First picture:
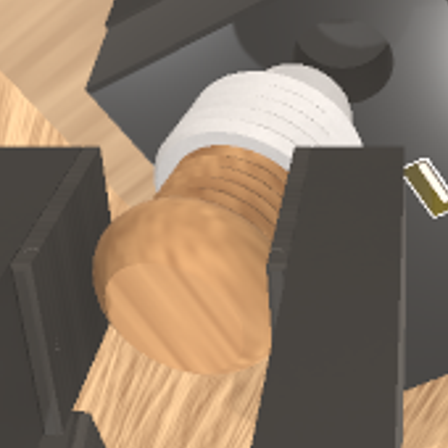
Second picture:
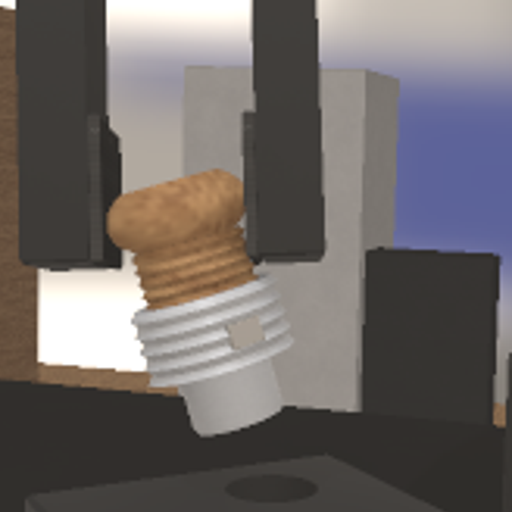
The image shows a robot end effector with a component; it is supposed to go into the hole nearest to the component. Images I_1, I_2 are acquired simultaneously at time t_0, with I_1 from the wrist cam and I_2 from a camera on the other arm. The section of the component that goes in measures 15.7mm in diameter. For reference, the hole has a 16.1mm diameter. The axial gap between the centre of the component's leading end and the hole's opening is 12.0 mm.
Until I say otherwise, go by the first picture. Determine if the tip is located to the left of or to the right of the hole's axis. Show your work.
Tip at [302, 107], hole at [342, 62]
Gap along the axis ≈ 12.0 mm
Pushed straight in, it lands at [305, 62]
Its miss has a component of 37.2 px to the left
Scale that way ≈ 6.43 px/mm
Offset = 37.2 / 6.43 = 5.8 mm
Answer: Left

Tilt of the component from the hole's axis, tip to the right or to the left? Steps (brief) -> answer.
Tip at [302, 107]
30 mm back along its center line: [218, 245]
If it were straight, that would be at [292, 253]
The difference has a component of 75.1 px to the left
At about 8.32 px/mm, that's 75.1 / 8.32 = 9.0 mm
Its back end leans asin(9.0 / 30) = 17° that way, so its tip points to the right
Answer: Right
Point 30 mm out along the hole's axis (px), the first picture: [341, 189]
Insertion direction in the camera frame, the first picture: [-0.06, -0.55, 0.84]
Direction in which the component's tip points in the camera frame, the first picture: [0.24, -0.52, 0.82]
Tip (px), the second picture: [239, 419]
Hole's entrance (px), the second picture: [271, 488]
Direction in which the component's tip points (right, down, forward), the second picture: [0.27, 0.96, 0.10]
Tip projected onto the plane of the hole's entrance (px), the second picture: [238, 487]

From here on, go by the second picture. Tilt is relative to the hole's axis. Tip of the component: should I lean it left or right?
Left.

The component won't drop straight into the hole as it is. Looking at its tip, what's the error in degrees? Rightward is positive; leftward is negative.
+17°
